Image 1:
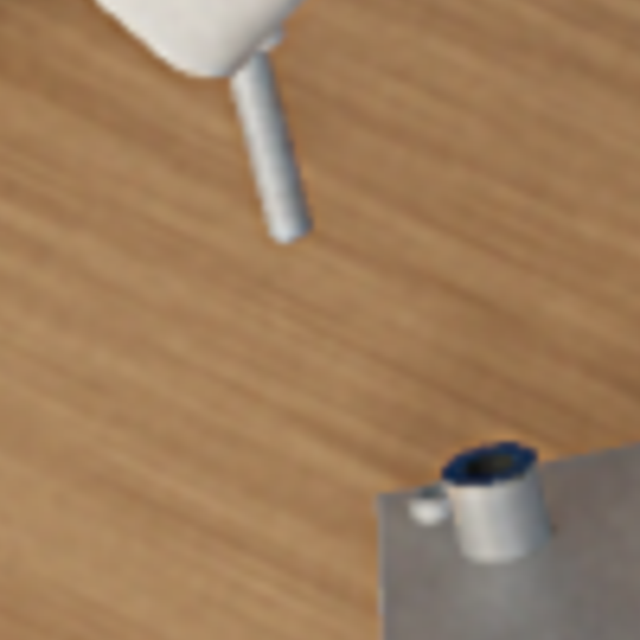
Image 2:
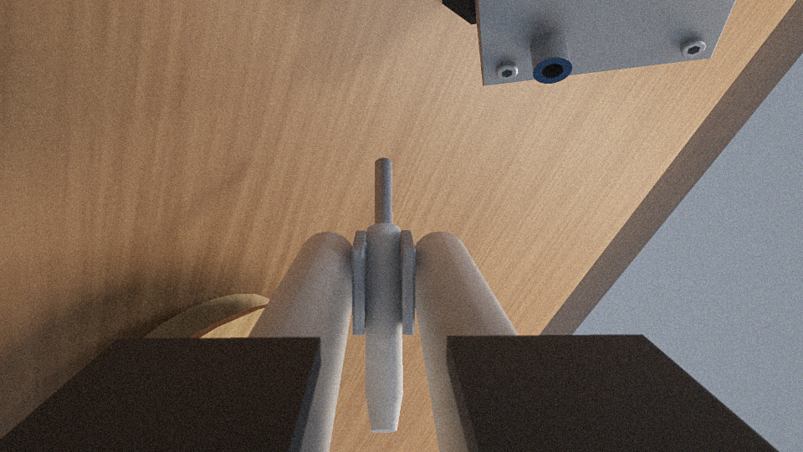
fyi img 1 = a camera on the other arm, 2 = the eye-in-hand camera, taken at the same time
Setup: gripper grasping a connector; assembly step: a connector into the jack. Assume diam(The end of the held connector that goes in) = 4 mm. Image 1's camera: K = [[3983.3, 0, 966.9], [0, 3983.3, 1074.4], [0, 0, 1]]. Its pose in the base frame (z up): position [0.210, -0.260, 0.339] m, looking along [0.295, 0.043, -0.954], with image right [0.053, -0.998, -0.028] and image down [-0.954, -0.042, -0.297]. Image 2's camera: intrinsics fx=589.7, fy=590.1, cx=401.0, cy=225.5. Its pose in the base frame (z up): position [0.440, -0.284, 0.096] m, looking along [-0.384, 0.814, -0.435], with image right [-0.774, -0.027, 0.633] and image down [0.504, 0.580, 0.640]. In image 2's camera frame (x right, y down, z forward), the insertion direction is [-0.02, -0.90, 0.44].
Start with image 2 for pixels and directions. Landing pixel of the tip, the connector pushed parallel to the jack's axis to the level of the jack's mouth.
[383, 131]
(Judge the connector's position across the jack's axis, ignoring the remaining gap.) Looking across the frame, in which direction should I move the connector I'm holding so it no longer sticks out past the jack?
To the right.
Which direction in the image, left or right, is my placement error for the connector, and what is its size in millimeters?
Left, 38.2 mm
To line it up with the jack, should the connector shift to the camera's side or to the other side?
the camera's side
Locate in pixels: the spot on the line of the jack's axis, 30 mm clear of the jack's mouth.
[573, 197]
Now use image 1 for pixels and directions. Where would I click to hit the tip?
[293, 236]
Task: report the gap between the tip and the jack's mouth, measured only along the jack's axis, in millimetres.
8.1 mm
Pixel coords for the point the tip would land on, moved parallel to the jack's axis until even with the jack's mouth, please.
[315, 320]
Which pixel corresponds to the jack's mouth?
[489, 464]
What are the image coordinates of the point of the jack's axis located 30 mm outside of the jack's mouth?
[406, 117]
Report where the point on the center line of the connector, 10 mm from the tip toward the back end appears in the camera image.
[266, 129]
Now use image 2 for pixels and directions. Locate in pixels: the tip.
[383, 160]
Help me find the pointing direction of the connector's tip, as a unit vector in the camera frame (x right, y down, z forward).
[-0.02, -0.90, 0.44]
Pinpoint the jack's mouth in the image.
[552, 70]
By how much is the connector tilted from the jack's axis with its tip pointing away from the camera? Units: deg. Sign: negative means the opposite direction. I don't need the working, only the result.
0.0
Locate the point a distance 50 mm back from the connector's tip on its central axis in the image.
[383, 378]
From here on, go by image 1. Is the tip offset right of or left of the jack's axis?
Left
